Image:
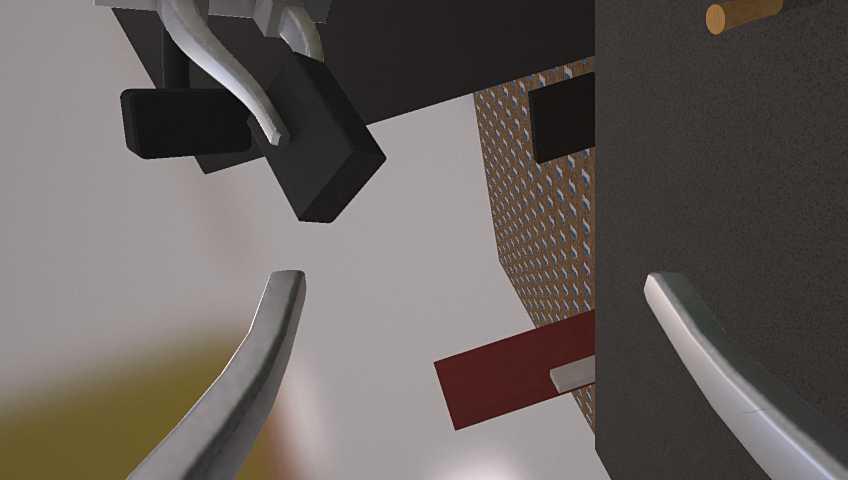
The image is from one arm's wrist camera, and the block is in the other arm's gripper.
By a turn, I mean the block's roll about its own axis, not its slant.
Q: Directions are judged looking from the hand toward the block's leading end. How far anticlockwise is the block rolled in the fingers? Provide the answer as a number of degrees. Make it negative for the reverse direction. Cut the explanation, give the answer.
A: 19
